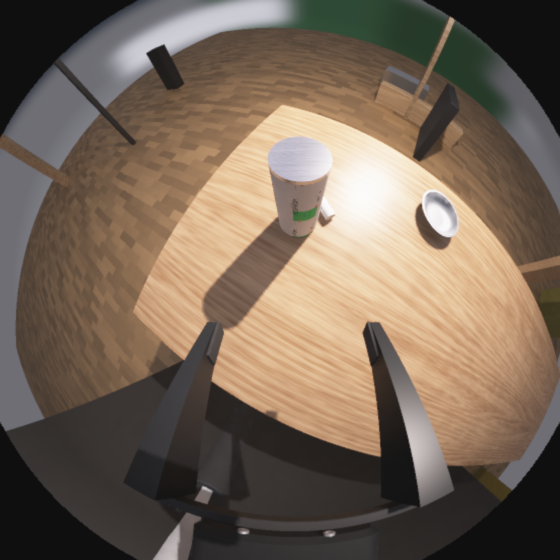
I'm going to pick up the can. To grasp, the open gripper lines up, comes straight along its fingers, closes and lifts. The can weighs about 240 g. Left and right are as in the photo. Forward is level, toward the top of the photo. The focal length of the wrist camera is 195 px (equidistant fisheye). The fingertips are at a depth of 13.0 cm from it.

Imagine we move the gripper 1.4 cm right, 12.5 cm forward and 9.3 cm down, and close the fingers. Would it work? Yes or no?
Yes
